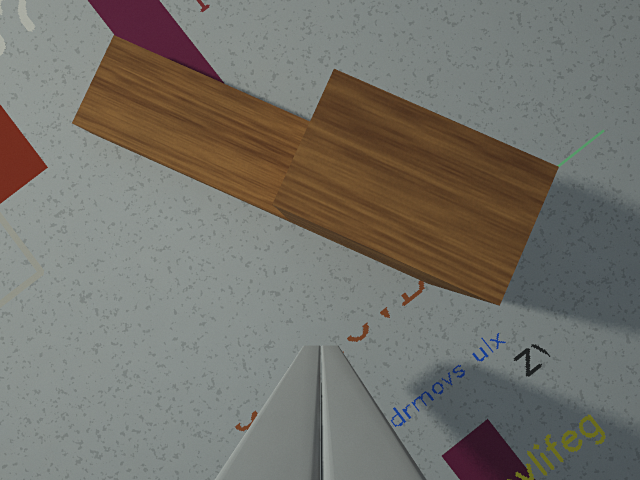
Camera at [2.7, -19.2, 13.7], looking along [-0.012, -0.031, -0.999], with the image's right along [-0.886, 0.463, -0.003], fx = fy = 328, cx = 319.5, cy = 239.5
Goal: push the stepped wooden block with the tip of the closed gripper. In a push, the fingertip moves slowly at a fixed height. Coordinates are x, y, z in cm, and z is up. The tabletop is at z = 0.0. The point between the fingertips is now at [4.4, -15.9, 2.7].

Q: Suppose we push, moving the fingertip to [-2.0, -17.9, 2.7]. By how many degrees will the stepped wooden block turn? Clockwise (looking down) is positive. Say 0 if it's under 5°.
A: -23

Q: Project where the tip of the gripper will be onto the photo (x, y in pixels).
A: [463, 220]

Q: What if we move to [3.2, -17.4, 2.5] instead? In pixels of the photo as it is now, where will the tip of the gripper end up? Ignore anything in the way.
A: [332, 305]
